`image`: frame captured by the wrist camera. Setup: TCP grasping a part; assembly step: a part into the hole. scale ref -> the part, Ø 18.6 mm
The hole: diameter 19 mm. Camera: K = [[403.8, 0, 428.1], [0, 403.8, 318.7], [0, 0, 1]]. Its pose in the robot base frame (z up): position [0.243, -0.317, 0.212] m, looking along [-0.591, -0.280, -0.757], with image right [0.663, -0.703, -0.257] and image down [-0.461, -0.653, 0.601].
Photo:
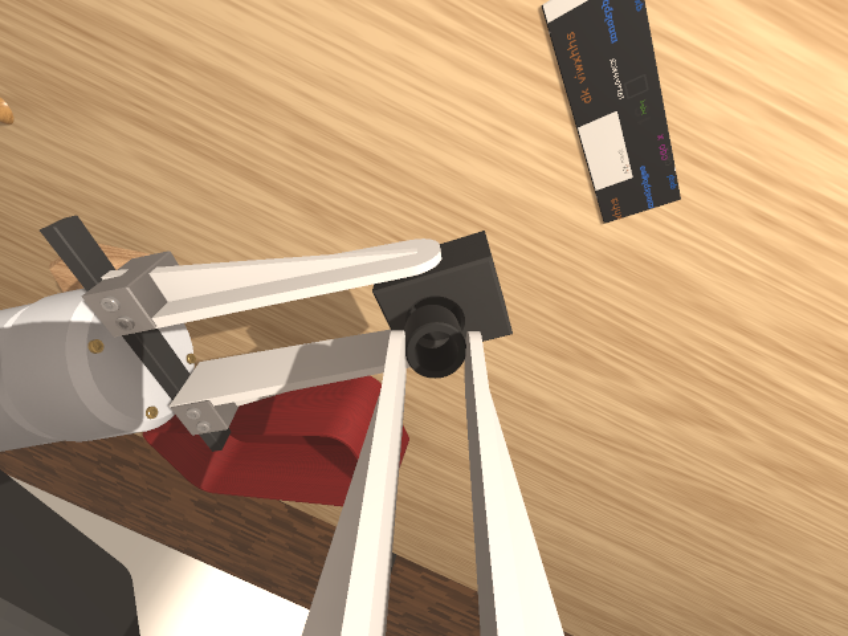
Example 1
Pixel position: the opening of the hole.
(435, 321)
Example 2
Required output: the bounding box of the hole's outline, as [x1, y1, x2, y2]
[408, 299, 461, 342]
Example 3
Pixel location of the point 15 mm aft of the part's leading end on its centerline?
(435, 348)
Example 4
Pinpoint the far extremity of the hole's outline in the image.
(434, 342)
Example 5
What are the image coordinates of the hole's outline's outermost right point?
(461, 322)
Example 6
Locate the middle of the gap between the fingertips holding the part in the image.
(435, 345)
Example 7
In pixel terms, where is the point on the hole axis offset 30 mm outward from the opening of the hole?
(434, 379)
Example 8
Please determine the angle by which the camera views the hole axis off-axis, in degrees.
35°
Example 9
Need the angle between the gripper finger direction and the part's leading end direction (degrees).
19°
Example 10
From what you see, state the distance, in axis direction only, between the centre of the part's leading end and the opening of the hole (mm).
7.3 mm
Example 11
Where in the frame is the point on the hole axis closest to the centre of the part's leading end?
(435, 333)
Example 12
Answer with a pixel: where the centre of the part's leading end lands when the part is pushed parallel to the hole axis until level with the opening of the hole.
(432, 318)
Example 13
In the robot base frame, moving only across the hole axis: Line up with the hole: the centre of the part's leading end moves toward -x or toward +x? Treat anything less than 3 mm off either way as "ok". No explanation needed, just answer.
ok
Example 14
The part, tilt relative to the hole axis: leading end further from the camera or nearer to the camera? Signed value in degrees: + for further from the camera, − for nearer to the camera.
15
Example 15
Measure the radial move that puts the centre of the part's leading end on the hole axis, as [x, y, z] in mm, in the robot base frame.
[-0.3, -1.7, -0.2]
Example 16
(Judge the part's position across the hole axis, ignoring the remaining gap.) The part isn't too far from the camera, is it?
No, it isn't.
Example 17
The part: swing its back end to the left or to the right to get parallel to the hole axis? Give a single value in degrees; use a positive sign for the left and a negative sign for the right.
5
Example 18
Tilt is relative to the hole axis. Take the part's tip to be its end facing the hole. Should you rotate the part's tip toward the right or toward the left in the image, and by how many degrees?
Toward the right, 5°
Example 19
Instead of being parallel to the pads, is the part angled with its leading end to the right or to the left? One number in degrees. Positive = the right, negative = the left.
-5
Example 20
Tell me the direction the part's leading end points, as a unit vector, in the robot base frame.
[-0.44, 0.00, -0.90]
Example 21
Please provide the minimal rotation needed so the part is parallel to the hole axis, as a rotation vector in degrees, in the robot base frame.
[6, -14, -3]
